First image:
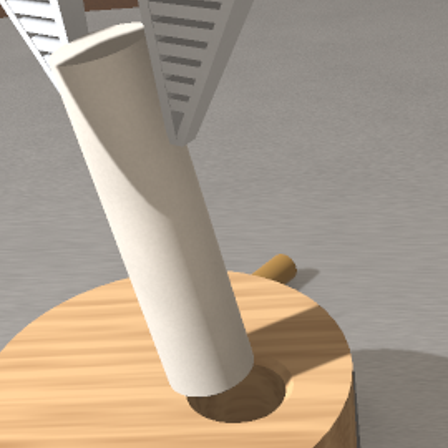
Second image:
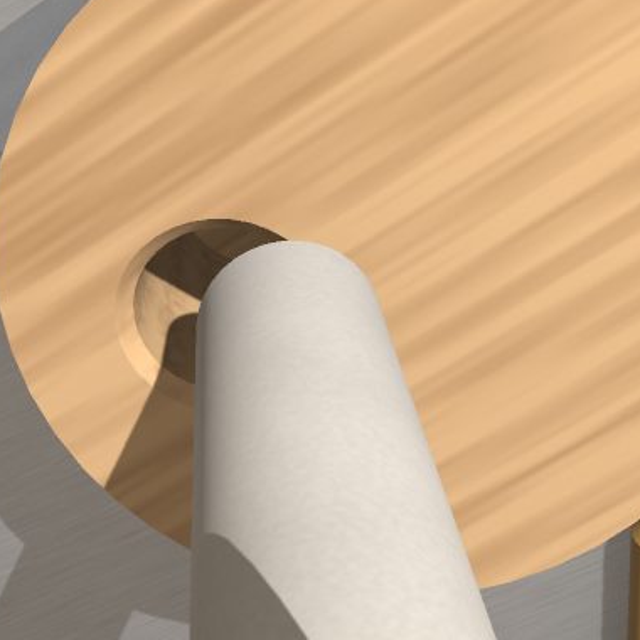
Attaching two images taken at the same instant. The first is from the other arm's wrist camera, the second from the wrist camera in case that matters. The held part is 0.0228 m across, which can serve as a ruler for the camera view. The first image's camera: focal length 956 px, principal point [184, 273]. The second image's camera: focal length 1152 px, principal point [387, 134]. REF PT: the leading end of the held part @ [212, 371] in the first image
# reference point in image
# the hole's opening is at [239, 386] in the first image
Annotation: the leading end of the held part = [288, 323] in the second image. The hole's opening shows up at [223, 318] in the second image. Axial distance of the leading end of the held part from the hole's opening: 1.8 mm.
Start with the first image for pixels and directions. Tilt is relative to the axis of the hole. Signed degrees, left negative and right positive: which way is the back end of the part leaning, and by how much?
-9°

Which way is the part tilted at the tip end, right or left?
Right

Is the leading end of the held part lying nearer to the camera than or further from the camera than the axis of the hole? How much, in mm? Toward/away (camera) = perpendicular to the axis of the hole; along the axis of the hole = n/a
5.6 mm further

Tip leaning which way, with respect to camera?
Toward the camera.
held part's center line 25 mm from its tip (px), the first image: [184, 291]
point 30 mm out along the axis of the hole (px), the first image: [225, 288]
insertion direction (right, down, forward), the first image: [0.14, 0.83, 0.53]
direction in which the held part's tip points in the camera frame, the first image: [0.28, 0.83, 0.48]
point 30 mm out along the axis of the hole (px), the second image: [185, 461]
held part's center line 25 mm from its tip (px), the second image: [305, 424]
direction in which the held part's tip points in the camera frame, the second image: [-0.15, -0.26, 0.95]
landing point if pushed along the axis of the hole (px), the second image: [290, 316]
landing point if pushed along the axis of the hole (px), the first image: [212, 376]

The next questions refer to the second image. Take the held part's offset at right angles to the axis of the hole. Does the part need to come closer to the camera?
No.

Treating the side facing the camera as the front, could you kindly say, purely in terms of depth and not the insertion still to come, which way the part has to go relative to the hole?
Toward the back

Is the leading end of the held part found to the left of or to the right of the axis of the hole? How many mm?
8.2 mm right

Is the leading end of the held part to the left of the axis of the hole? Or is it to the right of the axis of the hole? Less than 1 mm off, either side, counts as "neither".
right
